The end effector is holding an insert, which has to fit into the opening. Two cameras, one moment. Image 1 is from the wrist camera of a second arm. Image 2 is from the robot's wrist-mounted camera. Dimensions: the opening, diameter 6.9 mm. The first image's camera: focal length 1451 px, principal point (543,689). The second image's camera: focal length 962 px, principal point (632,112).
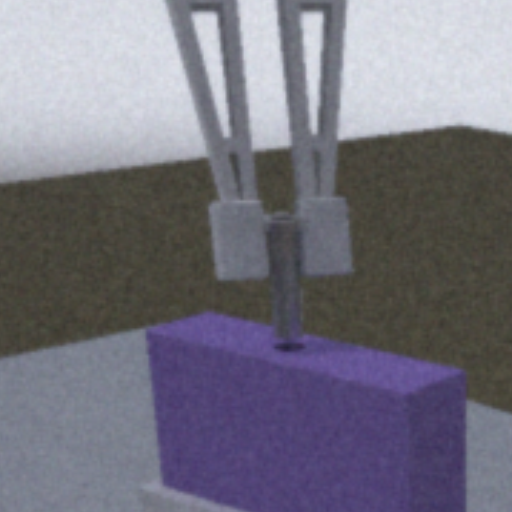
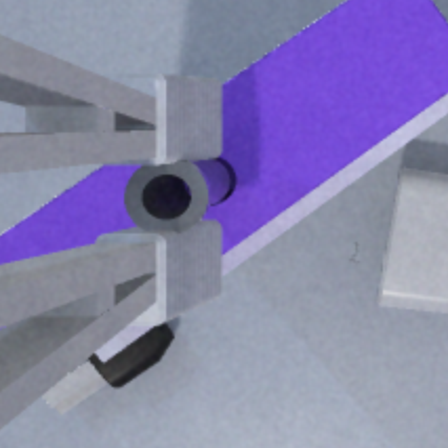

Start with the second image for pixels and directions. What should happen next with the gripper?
It's lined up and straight, so guide it straight in.
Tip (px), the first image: (288,335)
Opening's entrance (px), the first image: (289,346)
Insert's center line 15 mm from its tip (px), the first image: (284,262)
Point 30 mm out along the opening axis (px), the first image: (280,198)
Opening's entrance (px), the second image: (209,180)
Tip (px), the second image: (204,181)
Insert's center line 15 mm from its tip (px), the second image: (182,190)
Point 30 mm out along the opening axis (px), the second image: (161,201)
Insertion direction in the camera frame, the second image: [-0.26, 0.00, 0.97]
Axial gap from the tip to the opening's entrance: 2.3 mm
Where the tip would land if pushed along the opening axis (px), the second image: (207,180)
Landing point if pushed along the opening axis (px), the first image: (289,346)
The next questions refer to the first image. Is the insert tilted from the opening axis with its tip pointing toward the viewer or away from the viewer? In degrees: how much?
0 deg
